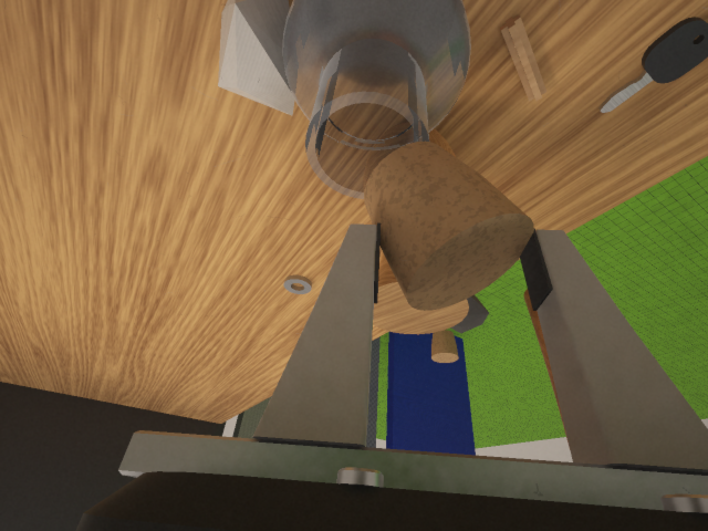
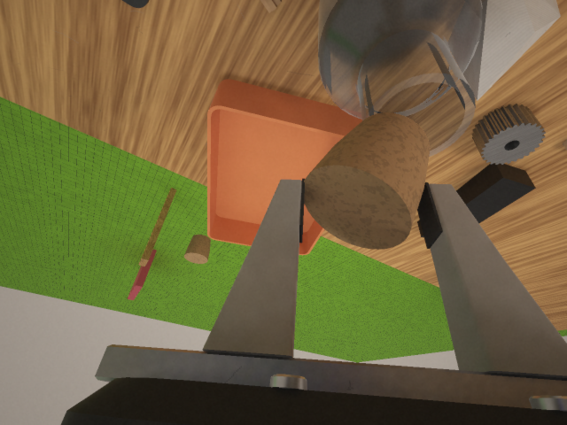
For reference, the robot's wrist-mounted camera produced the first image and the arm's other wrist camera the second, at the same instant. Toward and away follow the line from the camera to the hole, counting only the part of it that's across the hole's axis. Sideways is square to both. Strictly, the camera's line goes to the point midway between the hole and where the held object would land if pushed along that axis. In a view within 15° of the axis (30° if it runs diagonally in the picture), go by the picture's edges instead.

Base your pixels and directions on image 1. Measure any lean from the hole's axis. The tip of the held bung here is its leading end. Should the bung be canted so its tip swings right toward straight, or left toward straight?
Right
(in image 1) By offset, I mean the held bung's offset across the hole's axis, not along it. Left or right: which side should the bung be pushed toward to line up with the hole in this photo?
left
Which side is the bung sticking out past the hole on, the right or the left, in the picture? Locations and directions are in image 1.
right
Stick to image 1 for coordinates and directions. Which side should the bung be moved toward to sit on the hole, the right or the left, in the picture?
left
